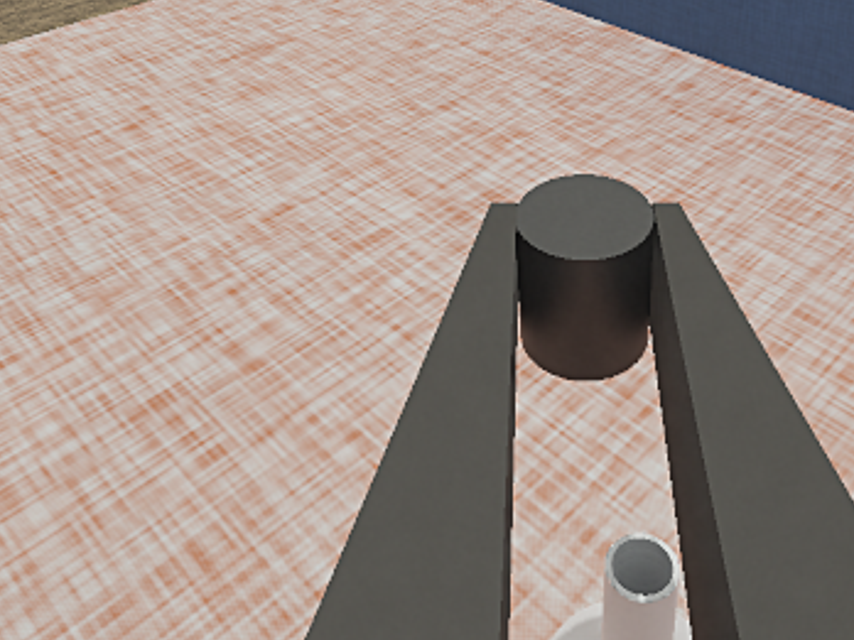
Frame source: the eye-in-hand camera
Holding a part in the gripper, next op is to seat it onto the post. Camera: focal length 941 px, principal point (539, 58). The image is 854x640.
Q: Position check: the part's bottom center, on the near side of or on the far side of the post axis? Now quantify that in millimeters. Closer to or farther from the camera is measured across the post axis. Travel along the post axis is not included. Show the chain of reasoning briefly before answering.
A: Bottom at (584, 333), post at (642, 565)
Gap along the axis ≈ 42.5 mm
Pushed straight on, it lands at (578, 541)
Its miss has a component of 18.1 px to the far side
Scale that way ≈ 5.86 px/mm
Offset = 18.1 / 5.86 = 3.1 mm
Answer: 3.1 mm to the far side
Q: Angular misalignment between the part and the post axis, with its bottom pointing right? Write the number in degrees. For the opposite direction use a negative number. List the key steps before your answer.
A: Bottom at (584, 333)
20 mm back along its center line: (584, 216)
If it were straight, that would be at (587, 213)
The difference has a component of 3.2 px left
At about 7.86 px/mm, that's 3.2 / 7.86 = 0.4 mm
Its back end leans asin(0.4 / 20) = 1° that way, so its bottom points right
Answer: 1
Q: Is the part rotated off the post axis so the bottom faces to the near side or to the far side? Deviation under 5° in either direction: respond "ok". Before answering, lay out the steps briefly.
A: Bottom at (584, 333)
20 mm back along its center line: (584, 216)
If it were straight, that would be at (587, 213)
The difference has a component of 3.5 px to the near side
At about 4.64 px/mm, that's 3.5 / 4.64 = 0.8 mm
Its back end leans asin(0.8 / 20) = 2° that way, so its bottom points to the far side
Answer: ok
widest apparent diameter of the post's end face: 77 px
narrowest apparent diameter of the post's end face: 68 px
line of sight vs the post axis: 36°
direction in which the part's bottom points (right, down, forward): [0.02, 0.88, 0.47]
